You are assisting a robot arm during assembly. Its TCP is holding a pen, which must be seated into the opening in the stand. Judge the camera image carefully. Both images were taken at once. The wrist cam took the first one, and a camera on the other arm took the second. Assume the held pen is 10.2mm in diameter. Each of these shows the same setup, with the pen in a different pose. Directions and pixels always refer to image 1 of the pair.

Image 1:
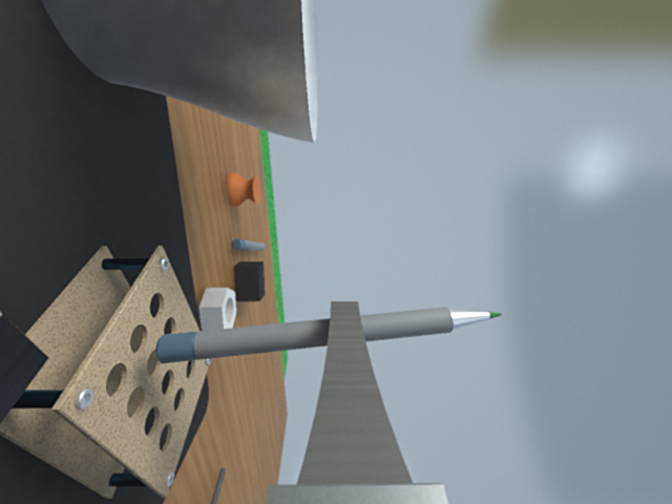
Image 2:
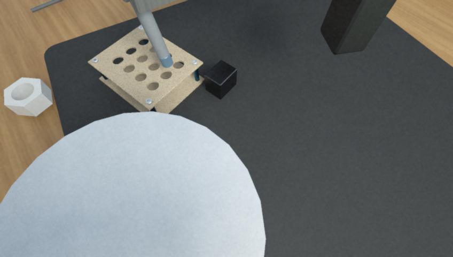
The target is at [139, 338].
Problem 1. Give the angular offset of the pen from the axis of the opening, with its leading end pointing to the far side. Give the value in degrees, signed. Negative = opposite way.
-5

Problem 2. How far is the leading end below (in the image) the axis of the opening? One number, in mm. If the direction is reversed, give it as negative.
3.8
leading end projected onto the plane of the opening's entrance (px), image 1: [132, 349]

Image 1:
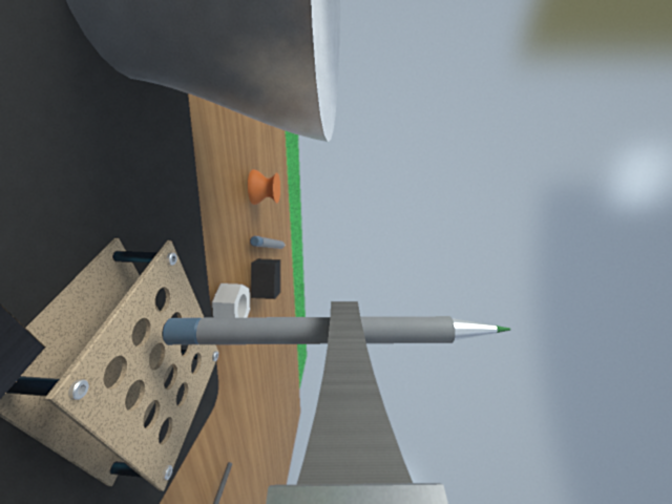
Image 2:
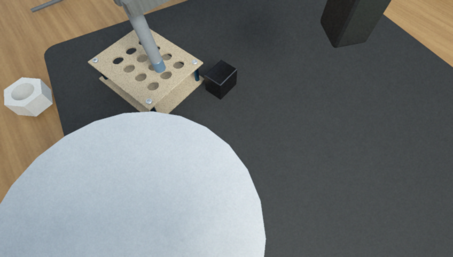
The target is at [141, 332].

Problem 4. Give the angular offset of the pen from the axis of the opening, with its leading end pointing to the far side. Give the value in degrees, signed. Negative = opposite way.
-3

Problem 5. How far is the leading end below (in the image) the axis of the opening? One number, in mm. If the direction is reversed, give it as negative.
-0.9
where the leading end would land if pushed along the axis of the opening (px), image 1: [147, 330]

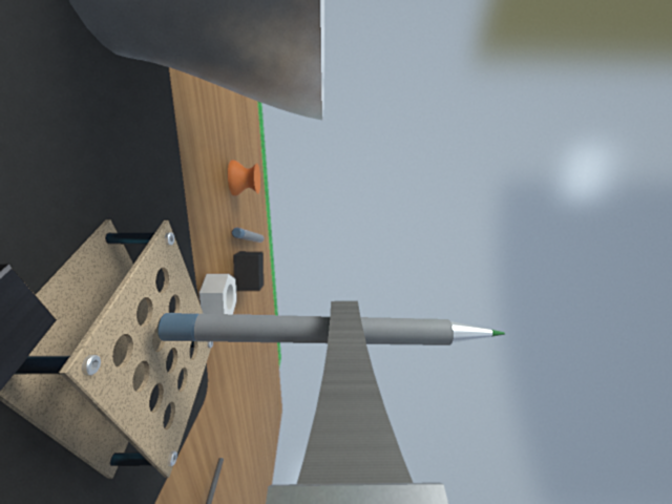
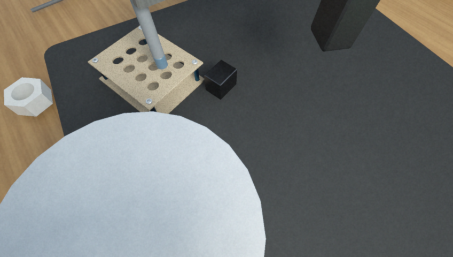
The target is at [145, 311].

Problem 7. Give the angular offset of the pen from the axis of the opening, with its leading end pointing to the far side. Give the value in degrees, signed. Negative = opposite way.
-3

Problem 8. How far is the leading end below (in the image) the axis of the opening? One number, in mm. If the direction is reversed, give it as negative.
5.4
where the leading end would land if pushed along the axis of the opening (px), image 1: [147, 326]

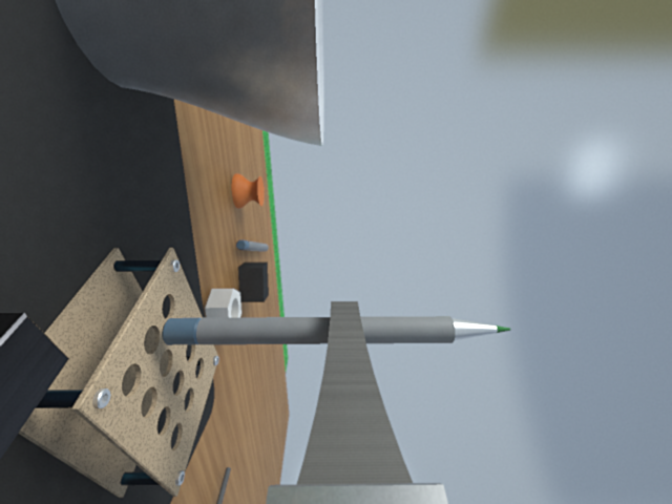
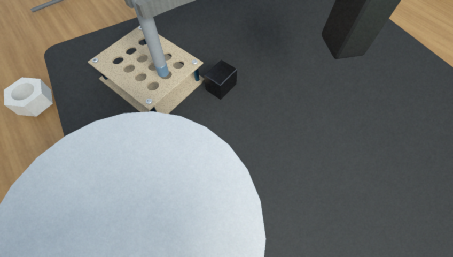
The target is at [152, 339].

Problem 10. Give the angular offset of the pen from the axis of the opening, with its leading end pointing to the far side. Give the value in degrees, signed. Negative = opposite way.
0

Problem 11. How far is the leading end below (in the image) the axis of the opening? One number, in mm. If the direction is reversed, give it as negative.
-3.0
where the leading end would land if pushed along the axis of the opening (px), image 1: [154, 331]
